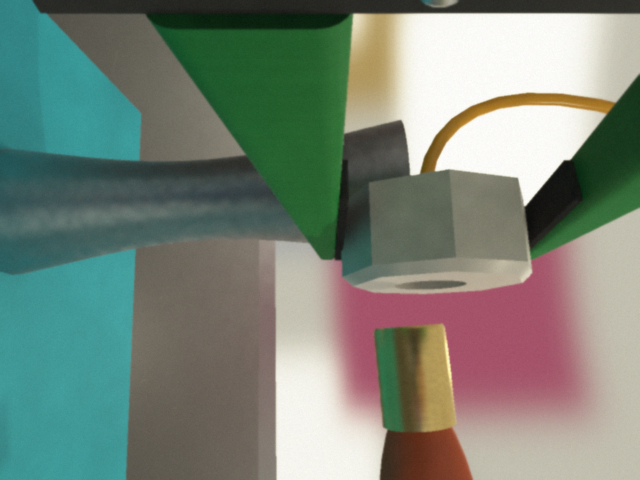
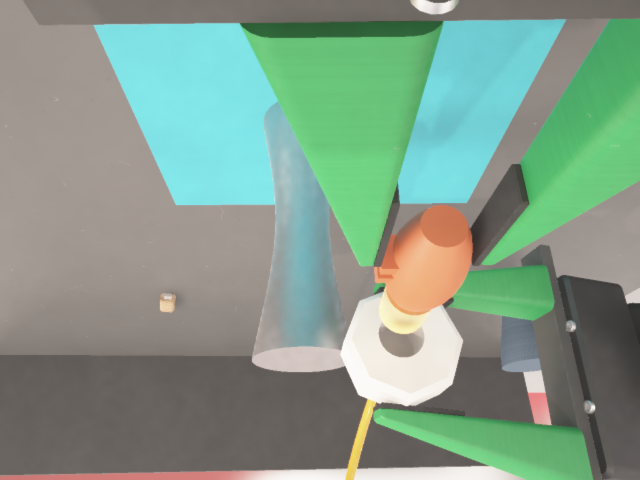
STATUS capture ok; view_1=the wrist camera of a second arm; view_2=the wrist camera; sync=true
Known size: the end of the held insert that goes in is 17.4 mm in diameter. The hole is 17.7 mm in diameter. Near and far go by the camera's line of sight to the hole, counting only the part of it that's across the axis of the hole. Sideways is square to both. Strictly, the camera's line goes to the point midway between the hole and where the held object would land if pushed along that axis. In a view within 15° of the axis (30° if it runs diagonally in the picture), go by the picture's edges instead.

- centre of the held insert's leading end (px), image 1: (408, 326)
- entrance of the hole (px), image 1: (429, 285)
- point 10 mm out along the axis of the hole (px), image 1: (432, 326)
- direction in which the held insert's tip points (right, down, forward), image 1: [-0.08, -0.98, 0.19]
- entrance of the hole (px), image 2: (401, 334)
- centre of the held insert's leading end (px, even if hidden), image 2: (402, 311)
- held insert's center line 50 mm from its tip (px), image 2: (429, 256)
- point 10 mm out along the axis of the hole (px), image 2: (406, 326)
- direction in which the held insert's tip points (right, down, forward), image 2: [0.00, 0.44, 0.90]
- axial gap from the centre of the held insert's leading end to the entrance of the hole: 9.9 mm
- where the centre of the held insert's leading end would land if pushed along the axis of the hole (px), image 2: (397, 320)
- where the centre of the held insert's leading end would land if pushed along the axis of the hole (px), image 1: (406, 286)
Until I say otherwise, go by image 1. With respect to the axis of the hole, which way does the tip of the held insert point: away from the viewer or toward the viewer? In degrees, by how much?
toward, 3°
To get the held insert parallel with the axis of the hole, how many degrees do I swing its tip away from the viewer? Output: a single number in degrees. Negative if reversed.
3
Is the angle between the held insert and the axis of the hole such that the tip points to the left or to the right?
left
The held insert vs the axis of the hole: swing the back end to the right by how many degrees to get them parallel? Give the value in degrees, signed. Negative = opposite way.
-3
